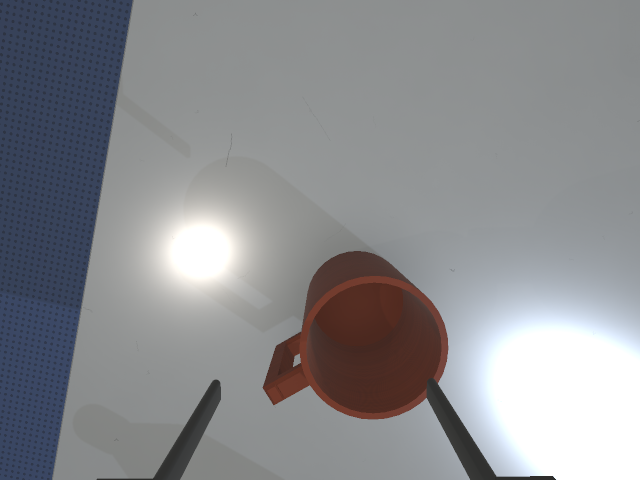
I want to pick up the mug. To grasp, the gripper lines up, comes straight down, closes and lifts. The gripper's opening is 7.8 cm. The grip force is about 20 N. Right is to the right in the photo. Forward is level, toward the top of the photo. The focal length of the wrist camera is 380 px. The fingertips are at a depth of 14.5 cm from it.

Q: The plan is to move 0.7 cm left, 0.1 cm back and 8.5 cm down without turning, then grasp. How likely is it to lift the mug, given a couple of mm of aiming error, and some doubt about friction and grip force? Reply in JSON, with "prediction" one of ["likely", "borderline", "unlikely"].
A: {"prediction": "likely"}

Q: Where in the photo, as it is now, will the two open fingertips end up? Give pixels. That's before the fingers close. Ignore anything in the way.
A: [247, 322] and [376, 321]

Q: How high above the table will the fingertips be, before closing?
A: 6.1 cm
